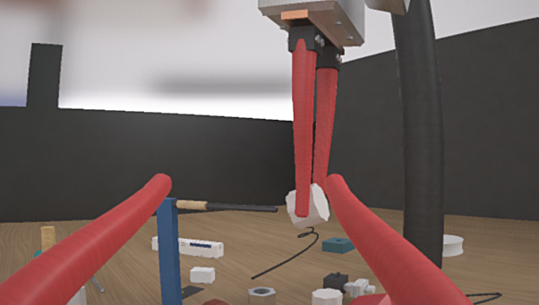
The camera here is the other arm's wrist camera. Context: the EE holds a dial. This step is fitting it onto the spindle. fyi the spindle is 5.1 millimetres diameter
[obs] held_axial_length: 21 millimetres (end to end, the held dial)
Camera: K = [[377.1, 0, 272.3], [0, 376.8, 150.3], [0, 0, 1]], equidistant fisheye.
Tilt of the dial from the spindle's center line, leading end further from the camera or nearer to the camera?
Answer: further
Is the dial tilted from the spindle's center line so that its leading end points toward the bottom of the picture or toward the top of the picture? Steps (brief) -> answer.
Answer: Leading end at [295, 210]
20 mm back along its center line: [320, 202]
If it were straight, that would be at [322, 211]
The difference has a component of 9.1 px toward the top of the picture
At about 1.42 px/mm, that's 9.1 / 1.42 = 6.4 mm
Its back end leans asin(6.4 / 20) = 19° that way, so its leading end points toward the bottom of the picture
Answer: down
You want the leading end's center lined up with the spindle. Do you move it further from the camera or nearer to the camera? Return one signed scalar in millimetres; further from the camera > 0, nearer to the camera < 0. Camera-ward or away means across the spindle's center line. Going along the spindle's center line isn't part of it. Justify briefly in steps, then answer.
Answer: Leading end at [295, 210], spindle at [277, 209]
Gap along the axis ≈ 22.3 mm
Pushed straight on, it lands at [266, 209]
Its miss has a component of 10.3 px nearer to the camera
Scale that way ≈ 0.5 px/mm
Offset = 10.3 / 0.5 = 20.6 mm
Answer: 20.6
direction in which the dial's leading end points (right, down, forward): [-0.86, 0.35, 0.38]
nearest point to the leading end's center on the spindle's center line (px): [304, 210]
